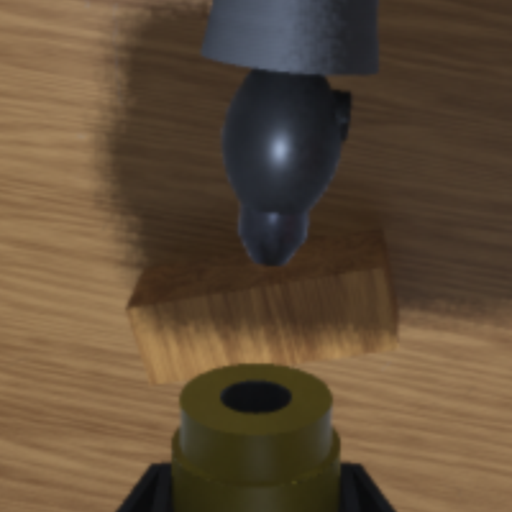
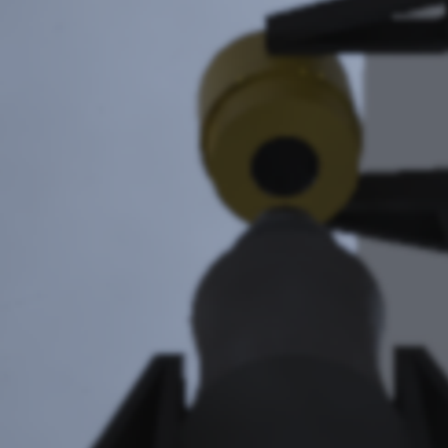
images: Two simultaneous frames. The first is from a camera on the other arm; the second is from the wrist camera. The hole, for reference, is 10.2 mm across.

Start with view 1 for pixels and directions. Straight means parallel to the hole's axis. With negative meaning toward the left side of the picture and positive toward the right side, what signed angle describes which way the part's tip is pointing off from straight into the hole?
-5°

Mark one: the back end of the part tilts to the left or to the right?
right

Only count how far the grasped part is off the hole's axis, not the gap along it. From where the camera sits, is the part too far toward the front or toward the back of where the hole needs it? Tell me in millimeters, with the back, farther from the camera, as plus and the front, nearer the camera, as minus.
+1.5 mm

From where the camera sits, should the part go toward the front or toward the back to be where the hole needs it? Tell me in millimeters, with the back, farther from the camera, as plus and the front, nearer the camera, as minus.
-1.5 mm

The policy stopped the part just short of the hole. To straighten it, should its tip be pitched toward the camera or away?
Its tip should be pitched away from the camera.

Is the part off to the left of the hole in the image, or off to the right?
It's off to the right.

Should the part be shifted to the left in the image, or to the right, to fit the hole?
It should be shifted to the left.
